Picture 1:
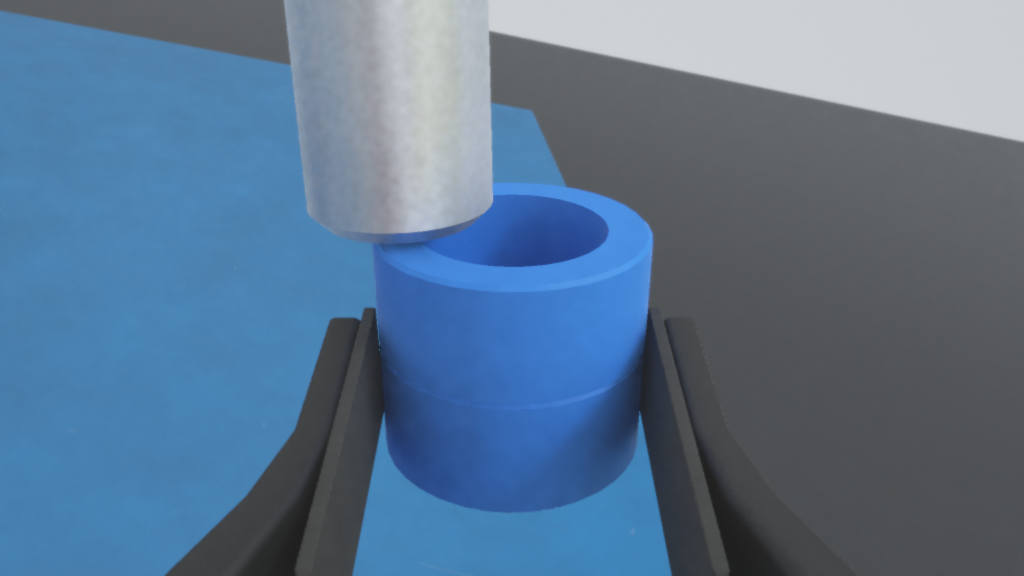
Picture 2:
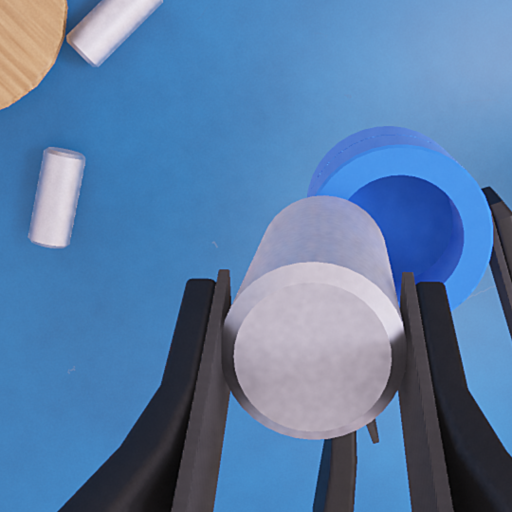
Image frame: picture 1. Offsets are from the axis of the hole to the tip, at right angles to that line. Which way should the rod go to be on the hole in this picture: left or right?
right

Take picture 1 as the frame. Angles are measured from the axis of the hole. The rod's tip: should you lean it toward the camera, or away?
away

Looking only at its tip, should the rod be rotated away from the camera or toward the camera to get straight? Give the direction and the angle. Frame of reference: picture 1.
Away from the camera, 2.3°

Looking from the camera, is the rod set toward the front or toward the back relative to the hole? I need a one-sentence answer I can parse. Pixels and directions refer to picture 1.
It is set toward the back.

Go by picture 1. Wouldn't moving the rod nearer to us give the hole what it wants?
Yes

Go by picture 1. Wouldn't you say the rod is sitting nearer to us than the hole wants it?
No
